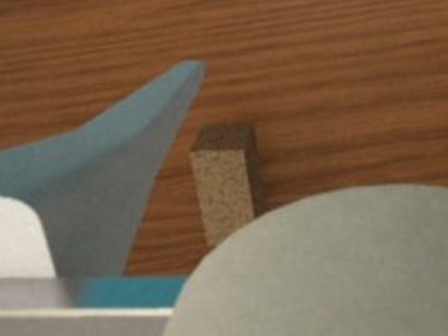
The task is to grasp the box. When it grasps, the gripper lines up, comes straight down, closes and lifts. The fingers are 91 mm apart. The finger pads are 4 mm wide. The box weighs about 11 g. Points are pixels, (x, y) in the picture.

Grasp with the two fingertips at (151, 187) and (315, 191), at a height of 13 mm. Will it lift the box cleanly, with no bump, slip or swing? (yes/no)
yes
